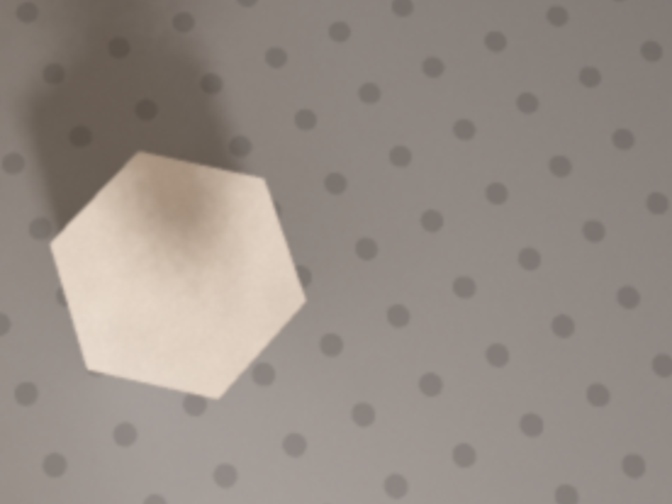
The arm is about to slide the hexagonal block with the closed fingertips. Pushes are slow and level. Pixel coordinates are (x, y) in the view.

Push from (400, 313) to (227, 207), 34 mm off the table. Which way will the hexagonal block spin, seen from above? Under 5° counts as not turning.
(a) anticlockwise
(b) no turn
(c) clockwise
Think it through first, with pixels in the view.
In the view, it goes mostly left.
The center of mass is at (174, 283). Projected to the push's height, it's at (176, 276).
The push's line passes above the center of mass.
Pushing left, above the center of mass, turns it counterclockwise.
Answer: a
